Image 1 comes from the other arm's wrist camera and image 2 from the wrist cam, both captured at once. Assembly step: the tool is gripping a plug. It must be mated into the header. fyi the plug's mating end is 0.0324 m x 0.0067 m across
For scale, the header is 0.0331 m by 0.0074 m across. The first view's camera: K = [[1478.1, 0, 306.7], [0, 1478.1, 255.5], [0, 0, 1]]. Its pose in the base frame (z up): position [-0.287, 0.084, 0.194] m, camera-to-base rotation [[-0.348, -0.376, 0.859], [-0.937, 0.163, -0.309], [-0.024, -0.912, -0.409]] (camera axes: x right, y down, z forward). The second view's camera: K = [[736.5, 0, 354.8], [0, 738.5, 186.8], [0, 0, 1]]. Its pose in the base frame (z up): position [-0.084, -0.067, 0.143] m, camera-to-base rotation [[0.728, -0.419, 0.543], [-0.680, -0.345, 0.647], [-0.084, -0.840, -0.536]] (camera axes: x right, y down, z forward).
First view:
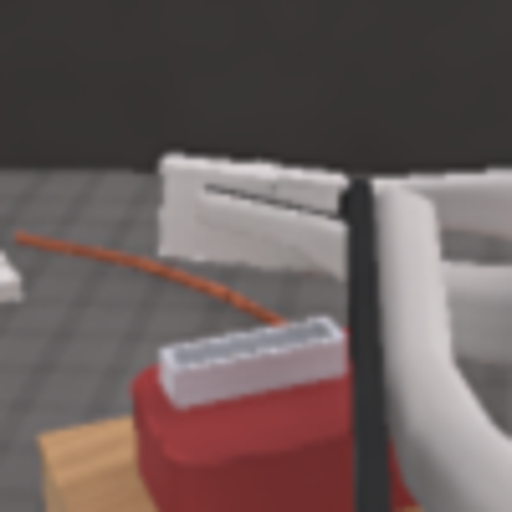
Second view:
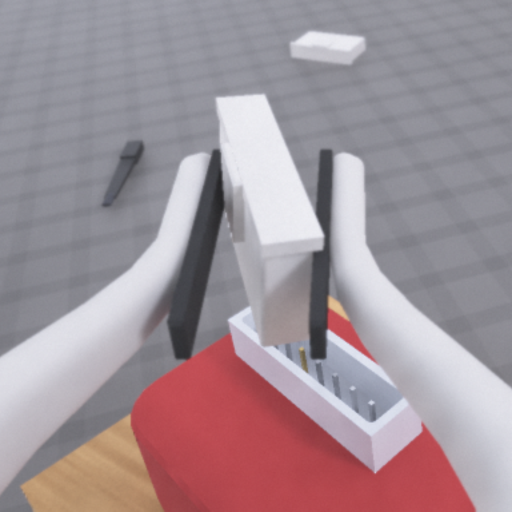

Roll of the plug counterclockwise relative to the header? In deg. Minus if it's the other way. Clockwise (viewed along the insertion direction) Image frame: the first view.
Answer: -25.8
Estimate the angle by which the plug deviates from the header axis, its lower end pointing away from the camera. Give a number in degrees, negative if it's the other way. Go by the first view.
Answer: -7.4
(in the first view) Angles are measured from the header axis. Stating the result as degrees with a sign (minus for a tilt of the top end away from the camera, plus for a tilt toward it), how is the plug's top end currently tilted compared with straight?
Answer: -7.4°
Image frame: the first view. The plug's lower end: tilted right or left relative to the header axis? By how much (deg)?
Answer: 6.9° left
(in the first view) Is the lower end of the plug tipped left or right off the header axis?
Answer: left
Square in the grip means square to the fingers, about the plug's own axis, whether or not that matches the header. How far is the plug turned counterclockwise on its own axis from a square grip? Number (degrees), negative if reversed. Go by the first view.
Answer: 17.3
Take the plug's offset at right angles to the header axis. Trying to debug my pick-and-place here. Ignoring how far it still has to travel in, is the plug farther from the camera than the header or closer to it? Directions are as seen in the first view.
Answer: Closer
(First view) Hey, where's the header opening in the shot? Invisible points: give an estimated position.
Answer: [253, 343]
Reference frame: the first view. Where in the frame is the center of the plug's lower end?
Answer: [245, 261]
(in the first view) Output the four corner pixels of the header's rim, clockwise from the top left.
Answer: [169, 350], [323, 321], [336, 336], [179, 366]
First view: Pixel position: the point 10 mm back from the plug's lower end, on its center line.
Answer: [249, 210]
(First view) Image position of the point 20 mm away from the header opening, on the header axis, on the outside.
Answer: [249, 252]
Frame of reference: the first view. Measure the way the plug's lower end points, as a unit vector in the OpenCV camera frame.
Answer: [-0.09, 0.96, 0.28]
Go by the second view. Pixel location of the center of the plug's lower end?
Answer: [261, 262]
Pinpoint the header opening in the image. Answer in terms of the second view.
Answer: [316, 354]
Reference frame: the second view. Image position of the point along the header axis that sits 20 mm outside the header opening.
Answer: [301, 257]
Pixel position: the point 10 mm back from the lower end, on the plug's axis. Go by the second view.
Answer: [262, 207]
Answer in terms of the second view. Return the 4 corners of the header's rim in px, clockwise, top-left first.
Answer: [239, 319], [272, 298], [406, 395], [371, 424]
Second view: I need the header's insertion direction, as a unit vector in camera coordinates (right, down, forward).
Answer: [0.08, 0.84, 0.54]
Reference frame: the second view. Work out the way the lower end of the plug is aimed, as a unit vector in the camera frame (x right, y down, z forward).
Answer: [-0.08, 0.81, 0.58]
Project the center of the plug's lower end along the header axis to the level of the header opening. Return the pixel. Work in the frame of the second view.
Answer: [281, 365]
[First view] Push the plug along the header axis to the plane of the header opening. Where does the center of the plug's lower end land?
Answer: [249, 357]
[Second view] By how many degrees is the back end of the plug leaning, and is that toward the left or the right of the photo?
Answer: 8.9°, toward the right.
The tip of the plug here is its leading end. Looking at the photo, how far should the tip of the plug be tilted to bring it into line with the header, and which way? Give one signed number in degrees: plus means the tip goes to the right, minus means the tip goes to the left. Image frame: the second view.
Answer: 8.9°
